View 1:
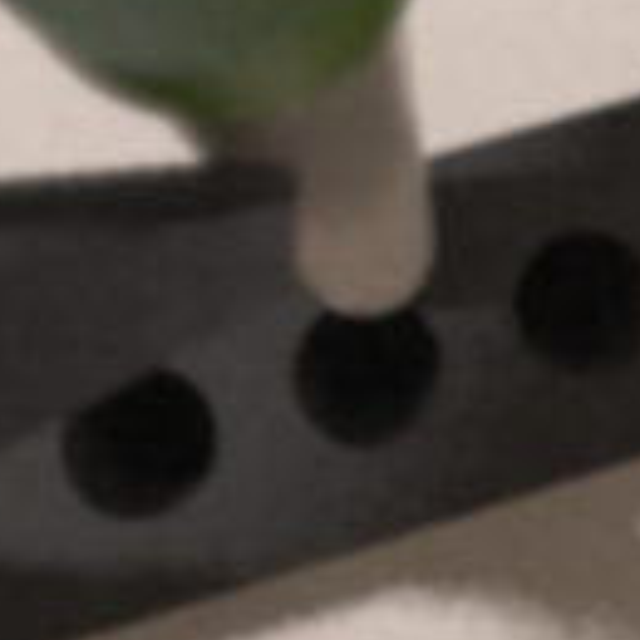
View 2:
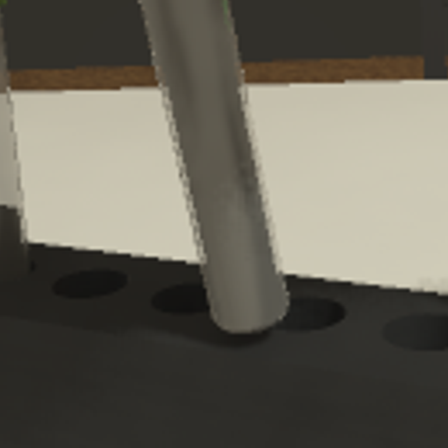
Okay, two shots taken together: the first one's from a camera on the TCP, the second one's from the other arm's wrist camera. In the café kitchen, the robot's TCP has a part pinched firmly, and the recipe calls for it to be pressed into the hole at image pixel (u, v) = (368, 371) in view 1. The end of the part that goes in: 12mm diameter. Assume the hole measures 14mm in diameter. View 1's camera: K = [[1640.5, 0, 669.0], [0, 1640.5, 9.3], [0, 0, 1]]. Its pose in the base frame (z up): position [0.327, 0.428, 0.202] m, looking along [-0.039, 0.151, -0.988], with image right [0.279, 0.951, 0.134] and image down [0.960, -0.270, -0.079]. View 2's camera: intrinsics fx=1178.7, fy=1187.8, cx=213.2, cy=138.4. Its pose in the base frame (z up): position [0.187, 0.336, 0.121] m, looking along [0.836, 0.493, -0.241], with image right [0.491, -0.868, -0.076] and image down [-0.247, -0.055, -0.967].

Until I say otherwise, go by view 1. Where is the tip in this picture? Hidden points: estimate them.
(367, 247)
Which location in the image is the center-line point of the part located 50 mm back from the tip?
(323, 149)
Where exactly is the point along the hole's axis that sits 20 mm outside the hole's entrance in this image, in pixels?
(356, 406)
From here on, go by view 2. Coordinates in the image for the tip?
(251, 314)
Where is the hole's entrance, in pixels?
(302, 313)
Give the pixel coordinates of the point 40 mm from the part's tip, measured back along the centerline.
(199, 69)
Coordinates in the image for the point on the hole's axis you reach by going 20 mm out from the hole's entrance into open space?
(295, 193)
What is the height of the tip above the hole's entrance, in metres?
0.0039 m
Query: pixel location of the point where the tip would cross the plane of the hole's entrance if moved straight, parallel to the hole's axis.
(253, 338)
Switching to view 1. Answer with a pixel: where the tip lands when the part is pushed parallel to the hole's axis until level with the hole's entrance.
(369, 244)
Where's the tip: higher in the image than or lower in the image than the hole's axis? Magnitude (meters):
Higher, 0.0116 m
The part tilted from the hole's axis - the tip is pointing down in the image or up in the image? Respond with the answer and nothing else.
Down
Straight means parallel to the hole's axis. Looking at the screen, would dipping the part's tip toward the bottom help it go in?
No
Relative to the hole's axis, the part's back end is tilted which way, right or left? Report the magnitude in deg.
0 degrees
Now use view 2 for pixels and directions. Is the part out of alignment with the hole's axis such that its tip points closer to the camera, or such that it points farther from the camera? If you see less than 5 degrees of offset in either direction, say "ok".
Farther
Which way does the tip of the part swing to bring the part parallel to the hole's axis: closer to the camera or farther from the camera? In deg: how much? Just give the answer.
Closer, 8 degrees
